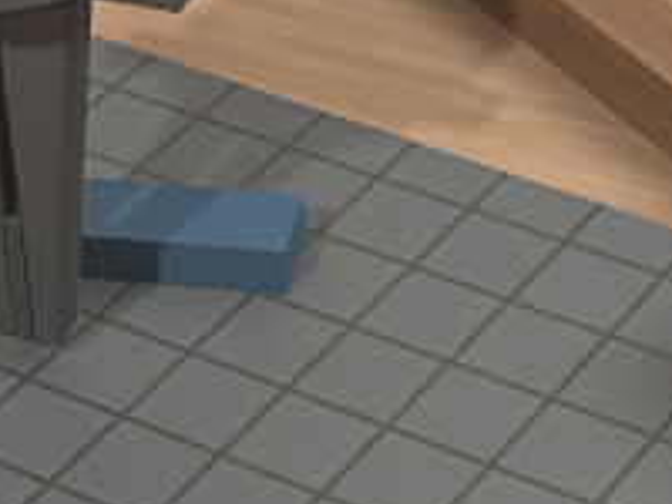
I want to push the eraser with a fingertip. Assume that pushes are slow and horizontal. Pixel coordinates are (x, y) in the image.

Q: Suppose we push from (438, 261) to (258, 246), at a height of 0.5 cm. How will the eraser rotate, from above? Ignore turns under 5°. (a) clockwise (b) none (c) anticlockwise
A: b
